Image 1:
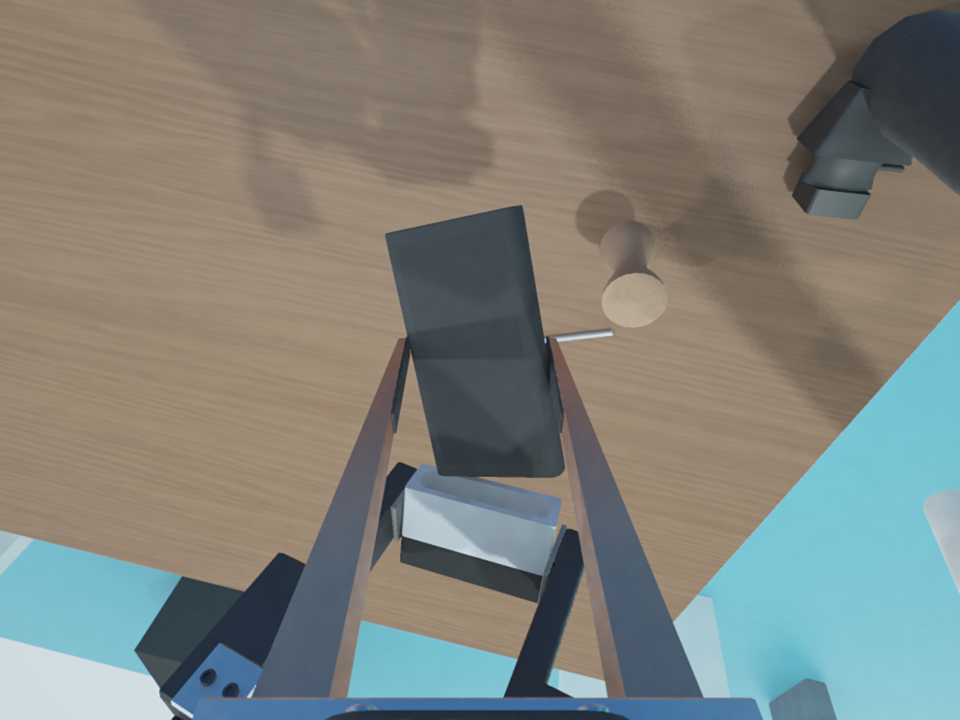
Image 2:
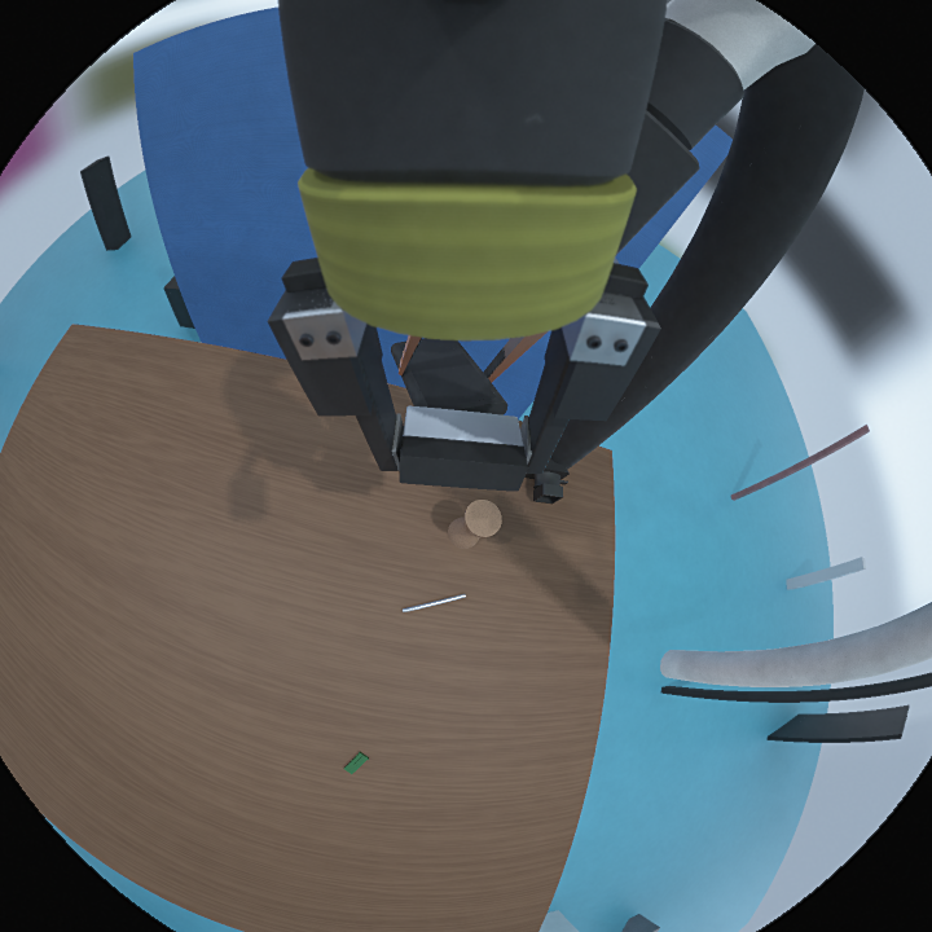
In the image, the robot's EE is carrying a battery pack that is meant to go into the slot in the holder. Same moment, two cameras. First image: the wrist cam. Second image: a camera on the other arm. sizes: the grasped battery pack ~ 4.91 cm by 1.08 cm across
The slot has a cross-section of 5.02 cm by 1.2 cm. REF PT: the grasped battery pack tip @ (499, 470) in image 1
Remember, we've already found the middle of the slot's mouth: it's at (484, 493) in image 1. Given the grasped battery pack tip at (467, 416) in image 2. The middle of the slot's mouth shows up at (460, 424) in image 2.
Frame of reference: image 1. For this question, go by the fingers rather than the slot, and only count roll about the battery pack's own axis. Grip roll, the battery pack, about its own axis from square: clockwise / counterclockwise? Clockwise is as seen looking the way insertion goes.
clockwise
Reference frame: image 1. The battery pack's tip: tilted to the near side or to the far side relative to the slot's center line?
near side
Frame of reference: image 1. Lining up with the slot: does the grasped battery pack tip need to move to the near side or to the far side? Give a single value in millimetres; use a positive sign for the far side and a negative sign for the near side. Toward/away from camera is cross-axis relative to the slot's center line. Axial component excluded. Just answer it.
-1.4
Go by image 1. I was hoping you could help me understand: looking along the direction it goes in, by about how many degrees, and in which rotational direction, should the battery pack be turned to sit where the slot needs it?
7.1° counterclockwise
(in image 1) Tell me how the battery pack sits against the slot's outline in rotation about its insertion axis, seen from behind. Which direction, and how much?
Clockwise, 7.1 degrees
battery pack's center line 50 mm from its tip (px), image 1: (473, 339)
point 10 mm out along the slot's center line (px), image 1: (487, 469)
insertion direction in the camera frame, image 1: [-0.11, 0.93, 0.34]
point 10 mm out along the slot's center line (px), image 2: (460, 412)
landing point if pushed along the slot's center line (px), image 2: (468, 428)
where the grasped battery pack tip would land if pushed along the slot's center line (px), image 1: (495, 492)
